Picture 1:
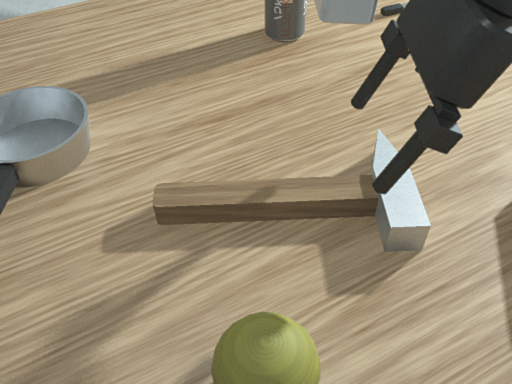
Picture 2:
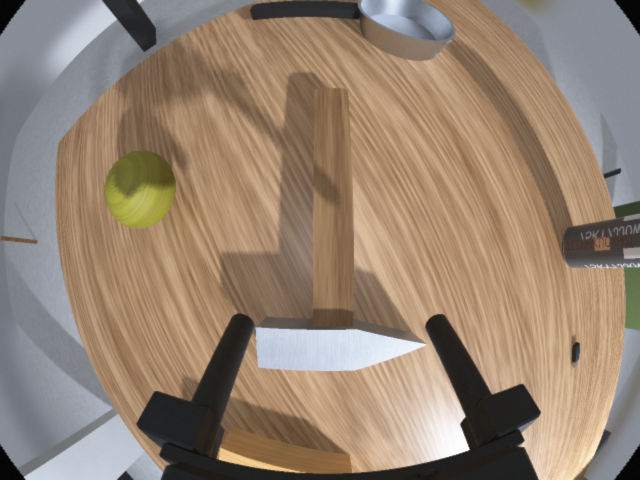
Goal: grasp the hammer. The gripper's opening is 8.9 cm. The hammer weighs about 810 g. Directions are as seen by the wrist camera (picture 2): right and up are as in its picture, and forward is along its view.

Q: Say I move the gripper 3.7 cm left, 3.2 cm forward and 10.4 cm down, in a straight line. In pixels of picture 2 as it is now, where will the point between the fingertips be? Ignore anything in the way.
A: [286, 426]

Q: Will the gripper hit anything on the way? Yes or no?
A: No
